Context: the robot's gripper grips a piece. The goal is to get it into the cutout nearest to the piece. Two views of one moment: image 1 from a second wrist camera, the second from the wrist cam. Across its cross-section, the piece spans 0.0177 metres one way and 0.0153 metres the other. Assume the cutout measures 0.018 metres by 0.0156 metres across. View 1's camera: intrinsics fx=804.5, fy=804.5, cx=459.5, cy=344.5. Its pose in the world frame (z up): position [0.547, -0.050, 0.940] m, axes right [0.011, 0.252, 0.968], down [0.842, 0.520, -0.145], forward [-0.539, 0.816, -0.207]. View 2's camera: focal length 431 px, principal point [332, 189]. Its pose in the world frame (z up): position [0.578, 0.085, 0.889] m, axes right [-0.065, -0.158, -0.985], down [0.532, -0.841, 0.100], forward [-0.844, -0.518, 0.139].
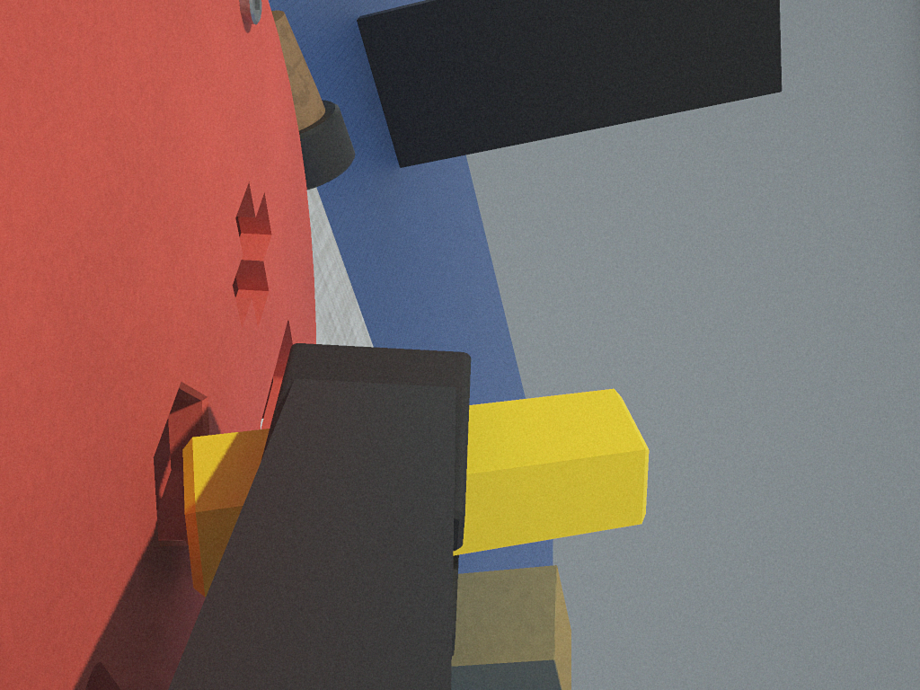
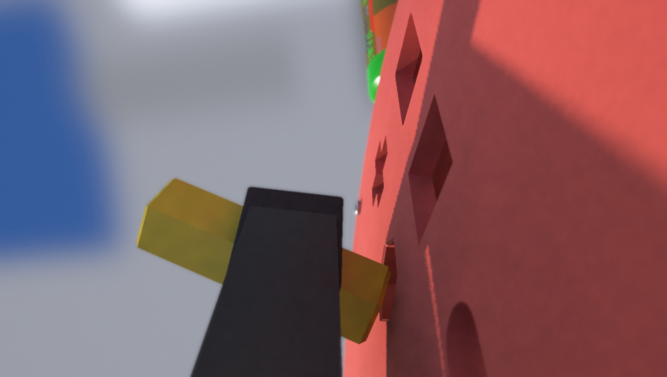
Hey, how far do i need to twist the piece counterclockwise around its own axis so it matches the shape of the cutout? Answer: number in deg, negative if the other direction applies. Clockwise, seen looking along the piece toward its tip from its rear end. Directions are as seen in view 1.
2
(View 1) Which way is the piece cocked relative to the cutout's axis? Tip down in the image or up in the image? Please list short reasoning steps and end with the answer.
Tip at [190, 519]
30 mm back along its center line: [472, 479]
If it were straight, that would be at [485, 535]
The difference has a component of 55.1 px up in the image
At about 9.55 px/mm, that's 55.1 / 9.55 = 5.8 mm
Its rear end leans asin(5.8 / 30) = 11° that way, so its tip points down in the image
So: down
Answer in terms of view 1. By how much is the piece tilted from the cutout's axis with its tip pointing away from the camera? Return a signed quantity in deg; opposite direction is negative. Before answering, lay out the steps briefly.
If it were straight, the piece would be seen about 73° from end-on
It's seen about 86° from end-on
Its rear end leans 86 - 73 = 13° farther from the camera, so its tip points closer to the camera
So: -13
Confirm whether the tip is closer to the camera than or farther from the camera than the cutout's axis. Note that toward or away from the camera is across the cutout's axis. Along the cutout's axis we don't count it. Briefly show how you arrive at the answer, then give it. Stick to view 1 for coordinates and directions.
View 1: tip at [190, 519], cutout at [185, 466]
View 2: tip at [376, 306], cutout at [386, 280]
Let g be the gap along the axis, d the offset away from view 1's camera, and s the offset downward in view 1
s ≈ 5.5 mm
In view 1 it looks 1.1 mm out along the axis: 0.95 g + 0.31 d - 0.01 s = 1.1
In view 2 it looks 5.4 mm across the axis (down is positive): -0.93 d + 0.38 s = 5.4
Solving: g = 2.4 mm, d = -3.6 mm
So: closer
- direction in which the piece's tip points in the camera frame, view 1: [-0.96, 0.09, -0.27]
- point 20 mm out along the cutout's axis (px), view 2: [291, 270]
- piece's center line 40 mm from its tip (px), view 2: [195, 229]
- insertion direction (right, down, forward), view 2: [0.99, 0.11, 0.06]
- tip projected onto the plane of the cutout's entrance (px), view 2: [388, 308]
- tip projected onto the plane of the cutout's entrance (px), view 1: [167, 518]
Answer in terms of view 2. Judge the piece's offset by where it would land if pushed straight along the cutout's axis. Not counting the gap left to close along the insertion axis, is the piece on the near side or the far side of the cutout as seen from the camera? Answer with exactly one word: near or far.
near
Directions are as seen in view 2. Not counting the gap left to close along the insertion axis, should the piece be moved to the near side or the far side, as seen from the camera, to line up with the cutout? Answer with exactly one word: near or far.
far
